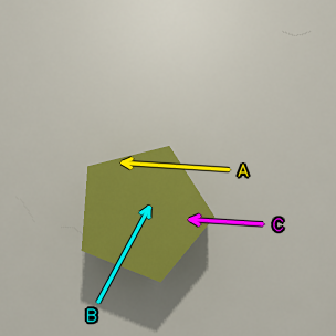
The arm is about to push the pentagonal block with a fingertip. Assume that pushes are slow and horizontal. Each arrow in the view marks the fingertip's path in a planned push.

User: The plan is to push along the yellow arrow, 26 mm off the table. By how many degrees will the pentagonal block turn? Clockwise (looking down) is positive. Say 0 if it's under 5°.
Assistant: -36
